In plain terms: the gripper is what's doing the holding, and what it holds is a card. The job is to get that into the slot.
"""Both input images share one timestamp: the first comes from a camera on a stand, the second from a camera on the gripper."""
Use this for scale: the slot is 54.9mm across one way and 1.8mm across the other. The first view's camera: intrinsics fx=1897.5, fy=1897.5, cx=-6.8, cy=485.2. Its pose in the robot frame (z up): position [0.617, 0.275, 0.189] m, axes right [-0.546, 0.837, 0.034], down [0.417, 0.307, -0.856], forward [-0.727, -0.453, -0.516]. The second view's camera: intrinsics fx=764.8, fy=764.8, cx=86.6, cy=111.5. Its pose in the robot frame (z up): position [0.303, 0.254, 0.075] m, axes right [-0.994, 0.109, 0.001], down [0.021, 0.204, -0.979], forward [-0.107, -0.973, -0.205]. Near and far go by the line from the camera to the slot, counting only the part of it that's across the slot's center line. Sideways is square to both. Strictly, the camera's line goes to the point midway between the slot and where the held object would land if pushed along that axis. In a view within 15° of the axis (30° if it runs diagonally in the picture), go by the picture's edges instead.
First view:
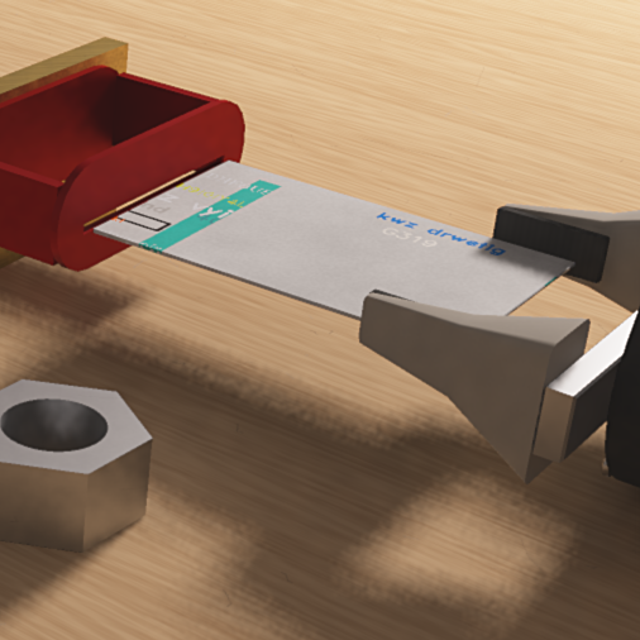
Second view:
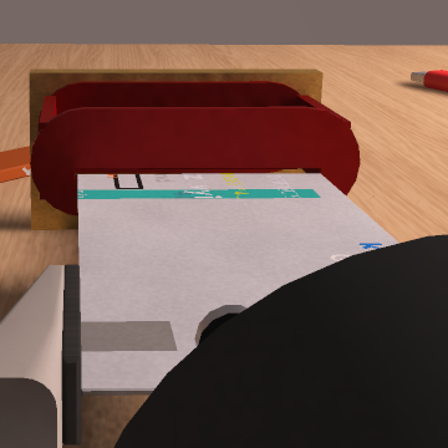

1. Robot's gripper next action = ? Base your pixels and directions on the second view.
It's lined up and straight, so slide it straight in.
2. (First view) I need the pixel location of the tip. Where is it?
(163, 194)
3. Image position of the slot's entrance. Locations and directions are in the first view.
(157, 193)
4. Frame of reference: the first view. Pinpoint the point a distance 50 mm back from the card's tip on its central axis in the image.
(360, 256)
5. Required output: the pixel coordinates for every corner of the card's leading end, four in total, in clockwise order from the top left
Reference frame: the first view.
(96, 226), (225, 161), (224, 165), (96, 230)
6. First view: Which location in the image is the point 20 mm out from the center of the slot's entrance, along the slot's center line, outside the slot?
(232, 217)
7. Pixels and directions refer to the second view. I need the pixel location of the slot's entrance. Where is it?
(197, 173)
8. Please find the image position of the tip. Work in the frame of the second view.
(199, 175)
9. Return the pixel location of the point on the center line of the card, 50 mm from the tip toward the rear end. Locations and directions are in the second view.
(249, 264)
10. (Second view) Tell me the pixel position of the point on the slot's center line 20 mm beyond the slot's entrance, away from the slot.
(213, 202)
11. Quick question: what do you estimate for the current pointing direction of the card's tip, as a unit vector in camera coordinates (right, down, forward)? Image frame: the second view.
[-0.02, -0.20, 0.98]
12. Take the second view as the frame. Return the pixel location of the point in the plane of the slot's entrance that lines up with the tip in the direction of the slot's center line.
(197, 173)
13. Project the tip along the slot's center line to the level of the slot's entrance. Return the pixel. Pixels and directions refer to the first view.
(157, 192)
